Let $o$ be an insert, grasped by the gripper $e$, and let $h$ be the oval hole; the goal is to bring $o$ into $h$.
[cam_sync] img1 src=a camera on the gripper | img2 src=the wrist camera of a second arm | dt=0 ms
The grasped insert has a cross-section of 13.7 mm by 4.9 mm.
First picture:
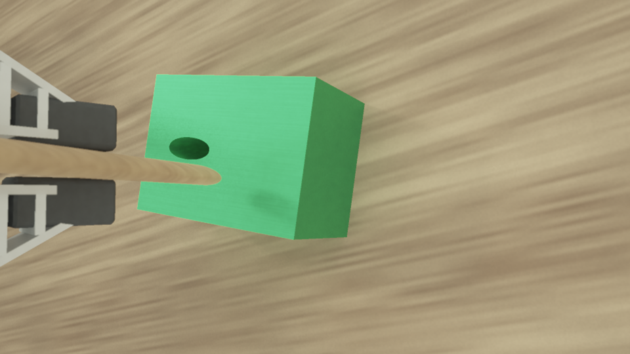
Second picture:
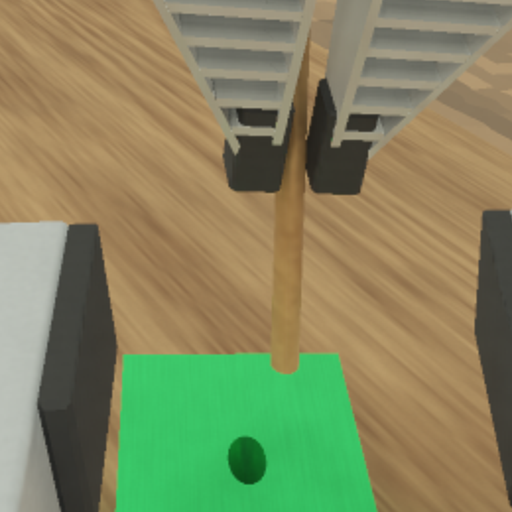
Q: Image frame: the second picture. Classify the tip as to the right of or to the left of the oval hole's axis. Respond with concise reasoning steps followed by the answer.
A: Tip at x=284, y=363, oval hole at x=247, y=459
Gap along the axis ≈ 10.8 mm
Pushed straight in, it lands at x=282, y=417
Its miss has a component of 33.9 px right
Scale that way ≈ 5.79 px/mm
Offset = 33.9 / 5.79 = 5.9 mm
Answer: right
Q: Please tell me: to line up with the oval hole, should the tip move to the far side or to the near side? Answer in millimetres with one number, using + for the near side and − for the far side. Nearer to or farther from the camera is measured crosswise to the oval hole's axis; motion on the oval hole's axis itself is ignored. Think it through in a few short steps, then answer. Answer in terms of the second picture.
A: The second picture: tip at x=284, y=363, oval hole at x=247, y=459
The first picture: tip at x=196, y=174, oval hole at x=188, y=148
Let g be the gap along the axis, d the offset away from the second picture's camera, and s the offset to the right in the second picture
s ≈ 5.9 mm
In the second picture it looks 16.8 mm out along the axis: 0.85 g + 0.53 d - 0.01 s = 16.8
In the first picture it looks -3.2 mm out along the axis: 0.68 g - 0.73 d + 0.01 s = -3.2
Solving: g = 10.8 mm, d = 14.5 mm
Answer: 14.5
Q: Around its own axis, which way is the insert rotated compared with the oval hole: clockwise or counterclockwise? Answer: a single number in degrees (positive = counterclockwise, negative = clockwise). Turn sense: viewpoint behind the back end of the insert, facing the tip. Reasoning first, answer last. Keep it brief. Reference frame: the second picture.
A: Across its tip, its midline runs from x=270, y=363 to x=298, y=364
Matched to the oval hole, that would run from x=270, y=363 to x=298, y=363
So it's rolled about 2° clockwise
Answer: -2
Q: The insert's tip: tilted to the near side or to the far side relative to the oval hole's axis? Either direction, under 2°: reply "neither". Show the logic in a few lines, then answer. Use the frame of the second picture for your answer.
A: If it were straight, the insert would be seen about 62° from end-on
It's seen about 75° from end-on
Its back end leans 75 - 62 = 13° to the far side, so its tip points to the near side
Answer: near side
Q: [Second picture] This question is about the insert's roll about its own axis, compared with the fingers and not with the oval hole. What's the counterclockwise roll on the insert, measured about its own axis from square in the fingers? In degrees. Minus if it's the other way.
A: -9
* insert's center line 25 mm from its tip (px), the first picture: x=138, y=168
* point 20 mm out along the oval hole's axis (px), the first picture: x=133, y=137
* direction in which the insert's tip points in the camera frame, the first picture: [0.26, 0.05, 0.97]
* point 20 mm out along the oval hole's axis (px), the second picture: x=249, y=354
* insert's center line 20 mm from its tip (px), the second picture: x=288, y=250
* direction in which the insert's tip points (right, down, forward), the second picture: [-0.06, 0.96, 0.27]
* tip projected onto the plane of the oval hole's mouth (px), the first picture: x=223, y=178
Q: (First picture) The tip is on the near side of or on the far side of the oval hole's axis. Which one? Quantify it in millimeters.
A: 14.2 mm to the near side
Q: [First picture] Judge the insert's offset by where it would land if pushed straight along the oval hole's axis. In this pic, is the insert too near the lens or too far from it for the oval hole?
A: Too near
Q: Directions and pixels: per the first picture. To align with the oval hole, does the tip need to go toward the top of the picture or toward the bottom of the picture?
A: up
